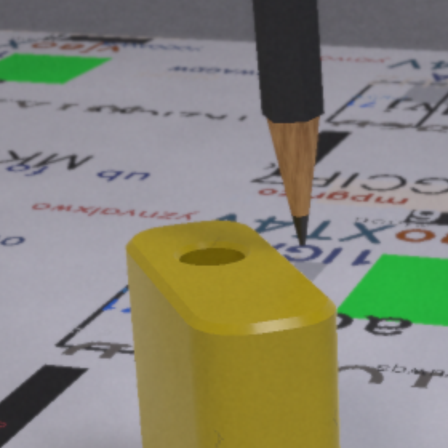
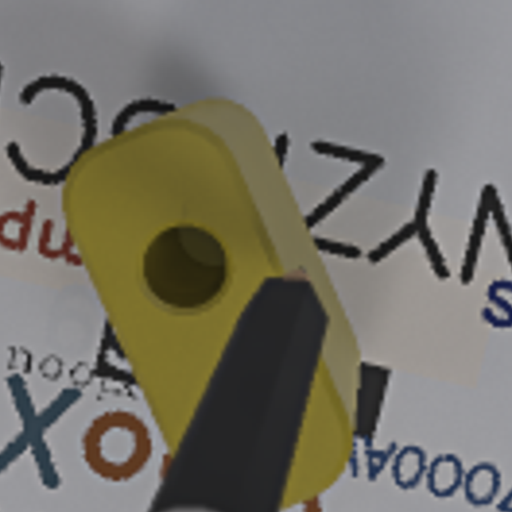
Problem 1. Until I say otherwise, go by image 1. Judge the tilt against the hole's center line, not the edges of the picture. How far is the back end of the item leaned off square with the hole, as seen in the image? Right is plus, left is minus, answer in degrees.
-2°
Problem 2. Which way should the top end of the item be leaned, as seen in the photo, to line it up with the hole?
Right
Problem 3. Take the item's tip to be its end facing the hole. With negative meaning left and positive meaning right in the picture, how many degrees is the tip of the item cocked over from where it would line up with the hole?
2°
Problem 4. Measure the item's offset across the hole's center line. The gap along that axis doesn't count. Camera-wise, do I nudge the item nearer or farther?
farther
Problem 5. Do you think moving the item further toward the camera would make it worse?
Yes
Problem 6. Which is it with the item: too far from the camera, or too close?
Too close to the camera, 1.8 mm.
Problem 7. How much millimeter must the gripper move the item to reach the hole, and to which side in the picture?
15.4 mm to the left
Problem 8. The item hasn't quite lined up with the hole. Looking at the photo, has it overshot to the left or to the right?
It has overshot to the right.
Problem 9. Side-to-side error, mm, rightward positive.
15.4 mm
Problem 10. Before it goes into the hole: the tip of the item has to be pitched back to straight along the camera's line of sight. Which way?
Toward the lens
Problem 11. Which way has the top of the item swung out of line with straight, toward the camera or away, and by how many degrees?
Toward the camera, 4°
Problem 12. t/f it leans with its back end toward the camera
true
